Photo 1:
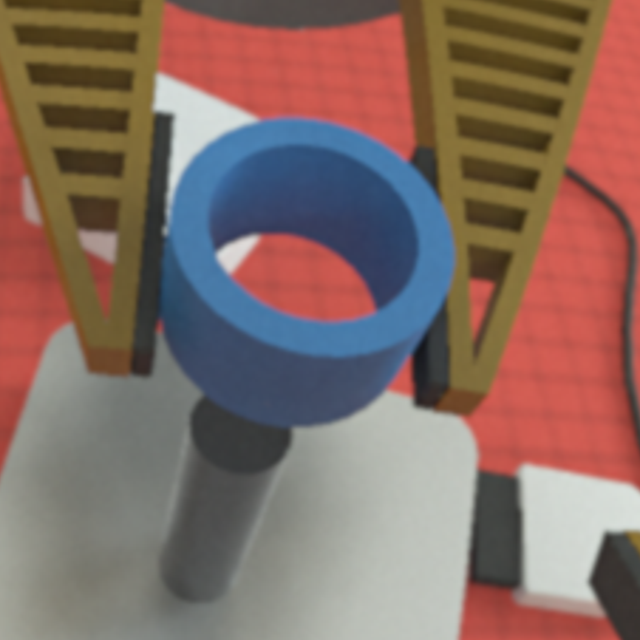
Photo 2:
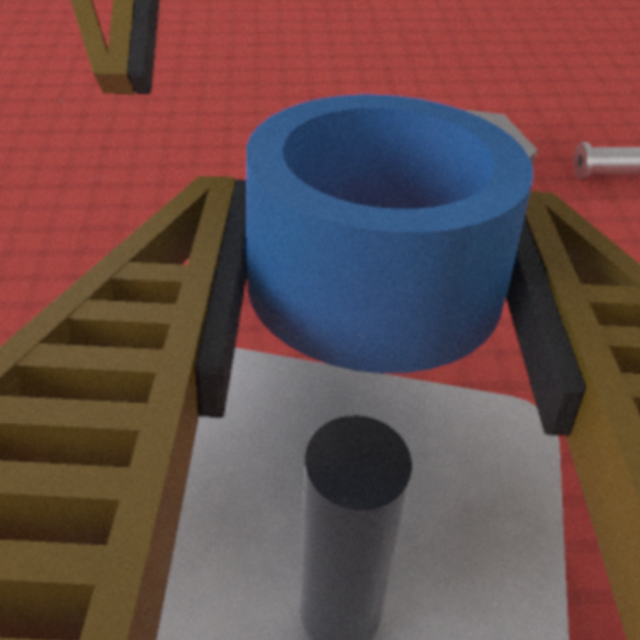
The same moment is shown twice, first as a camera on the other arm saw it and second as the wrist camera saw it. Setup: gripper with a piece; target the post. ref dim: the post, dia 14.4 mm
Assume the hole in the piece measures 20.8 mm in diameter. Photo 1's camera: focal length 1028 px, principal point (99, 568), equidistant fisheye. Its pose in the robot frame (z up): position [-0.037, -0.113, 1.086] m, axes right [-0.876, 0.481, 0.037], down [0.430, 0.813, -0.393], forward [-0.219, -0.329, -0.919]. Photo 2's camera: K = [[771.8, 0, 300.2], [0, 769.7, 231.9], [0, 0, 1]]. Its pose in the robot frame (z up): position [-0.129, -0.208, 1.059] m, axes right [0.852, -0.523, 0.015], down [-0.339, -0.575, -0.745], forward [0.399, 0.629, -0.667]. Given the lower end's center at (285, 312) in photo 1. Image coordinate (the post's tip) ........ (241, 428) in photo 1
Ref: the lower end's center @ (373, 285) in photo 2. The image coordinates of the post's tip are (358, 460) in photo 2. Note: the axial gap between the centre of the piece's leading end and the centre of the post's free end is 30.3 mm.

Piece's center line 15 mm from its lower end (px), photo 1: (311, 237)
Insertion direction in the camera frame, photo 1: [-0.04, 0.39, 0.92]
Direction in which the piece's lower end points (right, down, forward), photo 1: [-0.01, 0.27, 0.96]
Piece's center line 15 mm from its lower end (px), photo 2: (386, 167)
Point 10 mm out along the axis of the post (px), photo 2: (363, 416)
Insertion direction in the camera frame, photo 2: [-0.02, 0.74, 0.67]
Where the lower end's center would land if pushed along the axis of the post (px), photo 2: (356, 439)
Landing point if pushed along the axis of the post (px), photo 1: (242, 448)
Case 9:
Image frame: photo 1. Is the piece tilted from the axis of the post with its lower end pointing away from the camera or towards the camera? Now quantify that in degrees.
Away, 7.6°
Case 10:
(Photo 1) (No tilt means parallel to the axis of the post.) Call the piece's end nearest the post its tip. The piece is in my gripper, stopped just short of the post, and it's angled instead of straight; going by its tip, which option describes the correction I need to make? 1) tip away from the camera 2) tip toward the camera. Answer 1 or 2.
2
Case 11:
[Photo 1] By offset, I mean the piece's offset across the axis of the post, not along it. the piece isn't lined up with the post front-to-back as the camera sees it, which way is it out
forward, toward the camera
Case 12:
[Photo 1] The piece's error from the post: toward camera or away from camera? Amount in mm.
Toward camera, 3 mm.
